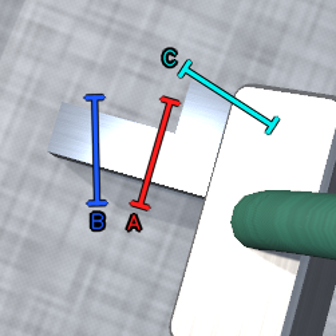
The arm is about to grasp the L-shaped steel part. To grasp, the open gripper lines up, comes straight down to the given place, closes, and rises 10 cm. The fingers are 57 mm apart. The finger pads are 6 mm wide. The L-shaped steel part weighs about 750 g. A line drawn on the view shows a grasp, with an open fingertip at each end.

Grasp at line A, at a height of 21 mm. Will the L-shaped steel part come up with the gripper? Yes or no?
Yes
